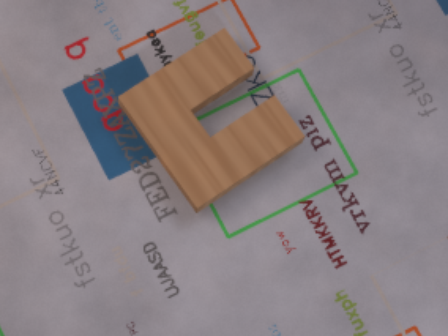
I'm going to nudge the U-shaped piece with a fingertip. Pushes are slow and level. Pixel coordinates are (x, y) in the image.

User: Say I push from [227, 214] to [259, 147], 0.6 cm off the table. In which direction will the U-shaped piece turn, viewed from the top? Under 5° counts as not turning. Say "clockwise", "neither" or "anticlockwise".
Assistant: anticlockwise
